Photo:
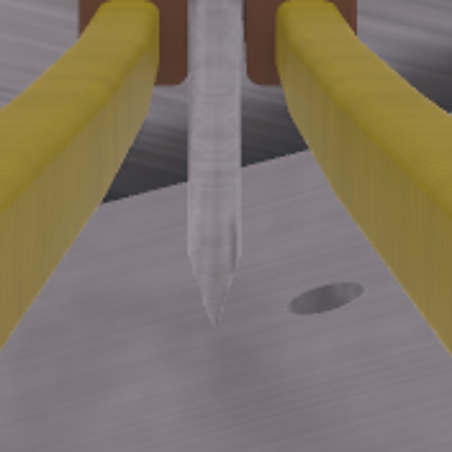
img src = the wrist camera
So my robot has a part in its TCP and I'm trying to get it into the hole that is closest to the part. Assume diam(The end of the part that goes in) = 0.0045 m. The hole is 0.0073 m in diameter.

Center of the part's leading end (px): (214, 323)
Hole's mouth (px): (324, 298)
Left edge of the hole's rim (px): (286, 309)
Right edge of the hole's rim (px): (362, 287)
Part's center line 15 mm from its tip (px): (214, 172)
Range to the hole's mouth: 19.0 cm
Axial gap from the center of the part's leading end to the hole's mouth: 0.001 m
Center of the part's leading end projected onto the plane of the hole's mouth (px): (217, 333)
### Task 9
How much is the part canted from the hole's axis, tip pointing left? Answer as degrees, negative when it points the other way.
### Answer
14
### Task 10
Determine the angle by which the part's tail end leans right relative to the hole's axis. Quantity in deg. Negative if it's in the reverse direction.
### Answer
14
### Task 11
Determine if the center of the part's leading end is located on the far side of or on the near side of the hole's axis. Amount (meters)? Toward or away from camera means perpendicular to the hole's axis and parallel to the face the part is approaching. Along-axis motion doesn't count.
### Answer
0.001 m to the near side
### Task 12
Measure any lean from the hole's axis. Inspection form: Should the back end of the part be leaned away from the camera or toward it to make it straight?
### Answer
The back end should be leaned 14° away from the camera.
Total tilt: 20°
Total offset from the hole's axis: 0.010 m
